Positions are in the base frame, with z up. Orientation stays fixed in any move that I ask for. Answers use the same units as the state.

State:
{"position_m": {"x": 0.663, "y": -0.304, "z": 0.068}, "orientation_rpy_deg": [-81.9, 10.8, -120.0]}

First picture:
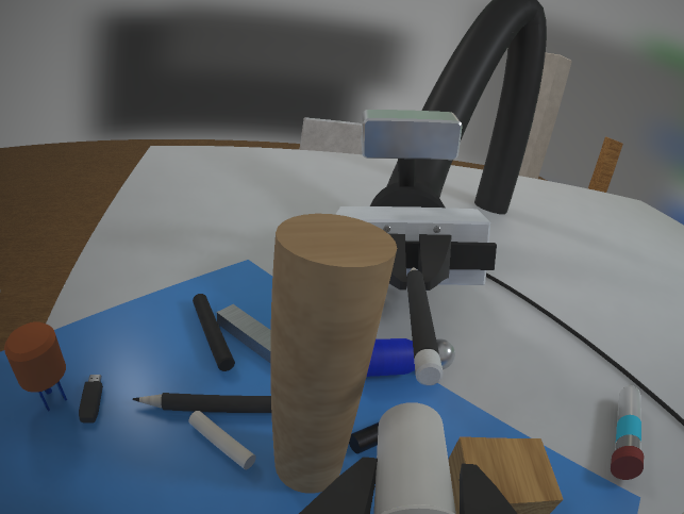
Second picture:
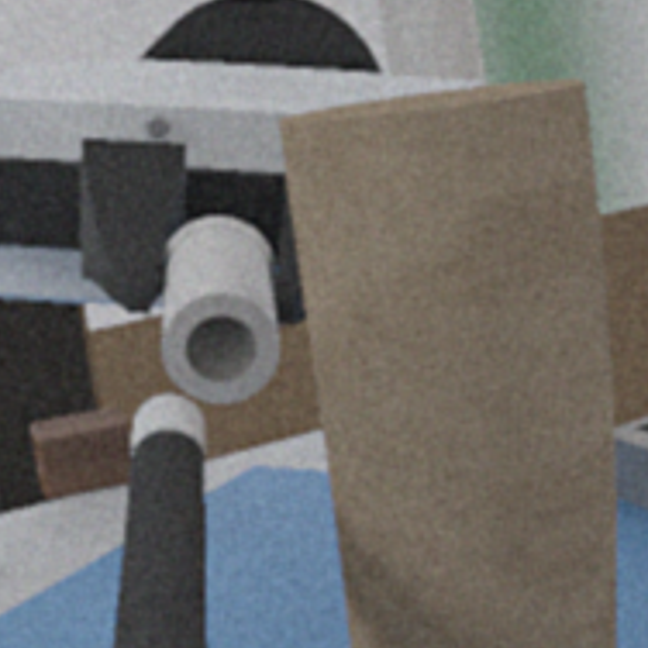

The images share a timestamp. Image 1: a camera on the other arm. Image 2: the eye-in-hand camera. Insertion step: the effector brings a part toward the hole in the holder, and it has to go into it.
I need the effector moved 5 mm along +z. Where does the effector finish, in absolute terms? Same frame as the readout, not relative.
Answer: {"x": 0.663, "y": -0.304, "z": 0.073}
